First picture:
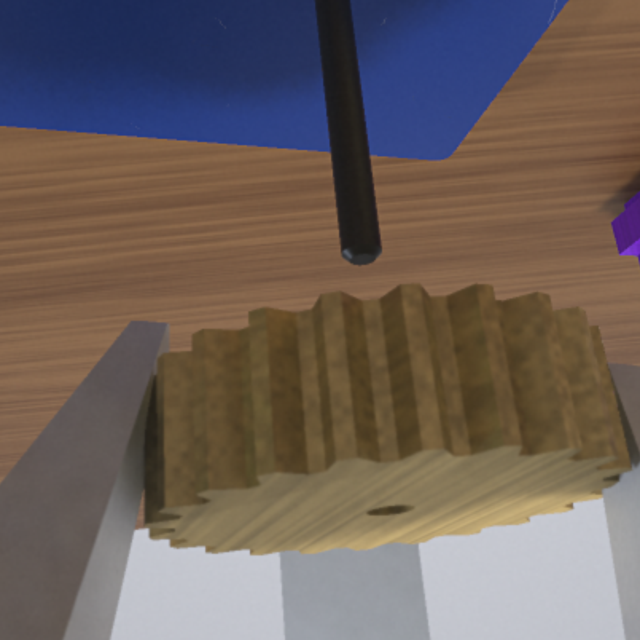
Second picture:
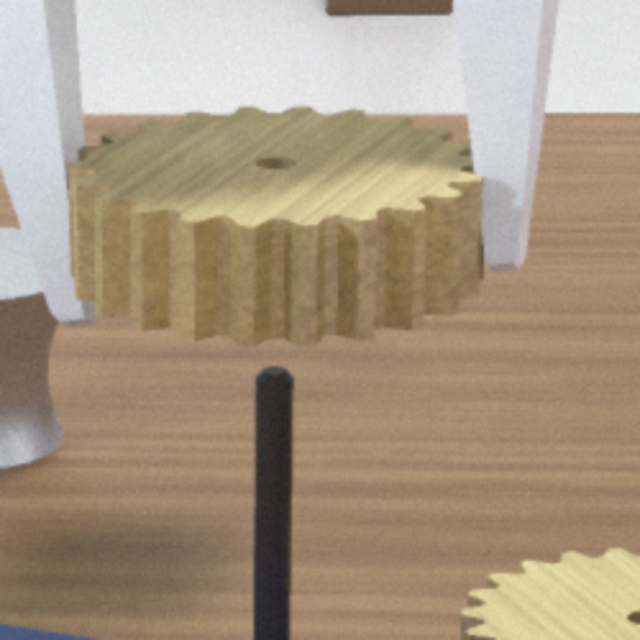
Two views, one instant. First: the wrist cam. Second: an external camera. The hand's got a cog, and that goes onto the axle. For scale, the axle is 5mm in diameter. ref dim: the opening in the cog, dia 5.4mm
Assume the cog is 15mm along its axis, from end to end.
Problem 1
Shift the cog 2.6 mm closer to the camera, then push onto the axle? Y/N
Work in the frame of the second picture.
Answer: No. That move goes the wrong way. Shift the cog 2.6 mm farther from the camera. Then push it straight on.
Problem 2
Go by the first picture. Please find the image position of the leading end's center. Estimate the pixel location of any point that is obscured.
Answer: (374, 374)
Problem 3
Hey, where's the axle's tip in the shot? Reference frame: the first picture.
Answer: (362, 259)
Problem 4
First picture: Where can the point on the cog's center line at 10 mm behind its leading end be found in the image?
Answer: (384, 460)
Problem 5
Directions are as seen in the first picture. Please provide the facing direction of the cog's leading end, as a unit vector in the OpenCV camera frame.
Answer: [-0.11, -0.87, 0.47]
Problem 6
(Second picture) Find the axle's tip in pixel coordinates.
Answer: (274, 370)
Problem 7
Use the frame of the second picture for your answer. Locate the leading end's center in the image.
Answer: (275, 278)
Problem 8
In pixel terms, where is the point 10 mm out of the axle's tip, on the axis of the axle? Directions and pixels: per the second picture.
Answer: (275, 298)
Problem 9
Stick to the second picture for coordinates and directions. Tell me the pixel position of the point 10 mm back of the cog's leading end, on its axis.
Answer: (275, 204)
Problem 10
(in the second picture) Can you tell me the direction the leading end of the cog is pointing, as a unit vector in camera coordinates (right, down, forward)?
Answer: [0.05, 0.92, 0.39]
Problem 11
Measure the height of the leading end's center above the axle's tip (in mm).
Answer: 13.6
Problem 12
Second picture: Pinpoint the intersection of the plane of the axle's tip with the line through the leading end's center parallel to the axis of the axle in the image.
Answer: (274, 377)
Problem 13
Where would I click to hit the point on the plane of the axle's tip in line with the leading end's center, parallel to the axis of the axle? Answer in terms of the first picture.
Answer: (362, 268)
